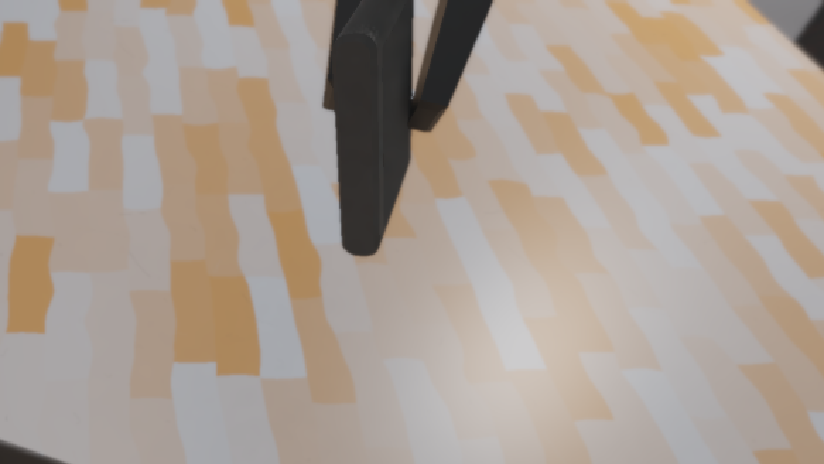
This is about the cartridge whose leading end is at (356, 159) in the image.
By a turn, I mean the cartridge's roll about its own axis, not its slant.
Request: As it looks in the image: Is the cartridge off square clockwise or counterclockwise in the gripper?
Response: Counterclockwise

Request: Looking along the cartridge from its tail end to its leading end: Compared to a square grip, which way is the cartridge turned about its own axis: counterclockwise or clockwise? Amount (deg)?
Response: 17° clockwise

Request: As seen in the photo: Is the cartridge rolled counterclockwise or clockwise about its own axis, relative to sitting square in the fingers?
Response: Counterclockwise

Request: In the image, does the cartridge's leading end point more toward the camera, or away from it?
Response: Toward

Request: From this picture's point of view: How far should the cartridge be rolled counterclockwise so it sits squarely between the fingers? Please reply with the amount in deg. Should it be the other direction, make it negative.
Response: -17
